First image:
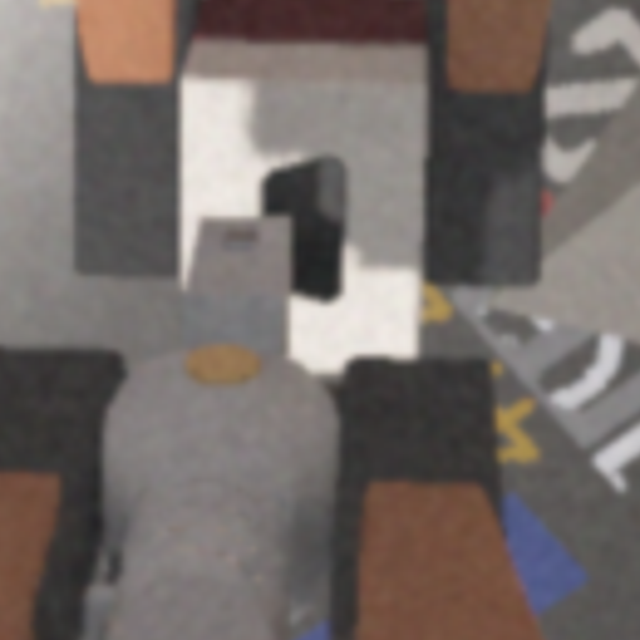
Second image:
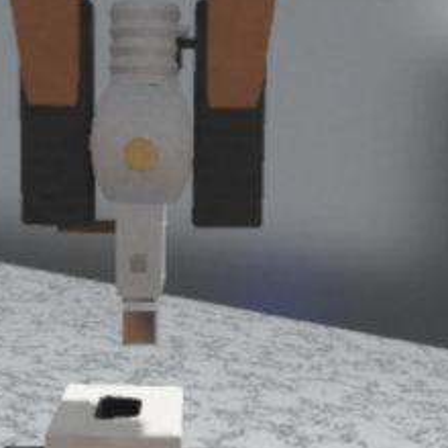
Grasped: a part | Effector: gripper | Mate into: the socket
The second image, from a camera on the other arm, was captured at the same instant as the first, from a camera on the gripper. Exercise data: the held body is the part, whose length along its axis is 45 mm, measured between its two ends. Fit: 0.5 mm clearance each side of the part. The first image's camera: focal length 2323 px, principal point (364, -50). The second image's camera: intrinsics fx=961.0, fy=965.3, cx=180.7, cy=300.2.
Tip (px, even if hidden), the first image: (252, 290)
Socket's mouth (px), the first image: (302, 230)
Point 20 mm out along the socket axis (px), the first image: (287, 351)
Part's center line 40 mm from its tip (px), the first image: (201, 611)
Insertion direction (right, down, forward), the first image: [0.02, -0.29, 0.96]
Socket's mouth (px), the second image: (119, 407)
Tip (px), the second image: (141, 338)
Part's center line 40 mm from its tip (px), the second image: (144, 46)
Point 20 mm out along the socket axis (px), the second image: (120, 268)
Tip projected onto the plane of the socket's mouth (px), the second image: (140, 406)
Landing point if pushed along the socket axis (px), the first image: (261, 232)
